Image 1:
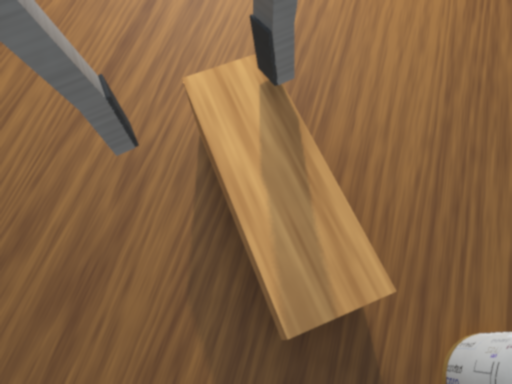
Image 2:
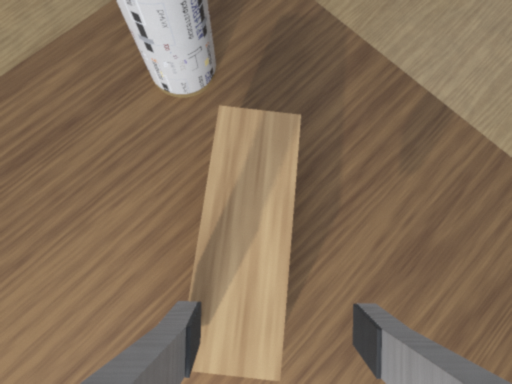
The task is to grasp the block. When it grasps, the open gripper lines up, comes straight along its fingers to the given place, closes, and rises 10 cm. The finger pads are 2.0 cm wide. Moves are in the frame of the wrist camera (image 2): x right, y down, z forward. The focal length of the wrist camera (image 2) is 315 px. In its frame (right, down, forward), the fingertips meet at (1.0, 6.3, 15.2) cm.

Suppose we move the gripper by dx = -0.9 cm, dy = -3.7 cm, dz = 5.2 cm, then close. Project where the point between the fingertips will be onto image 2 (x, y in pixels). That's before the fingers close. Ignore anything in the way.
(258, 232)

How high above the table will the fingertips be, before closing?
2.1 cm

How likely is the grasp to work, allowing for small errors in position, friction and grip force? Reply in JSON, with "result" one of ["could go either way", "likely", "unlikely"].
{"result": "likely"}
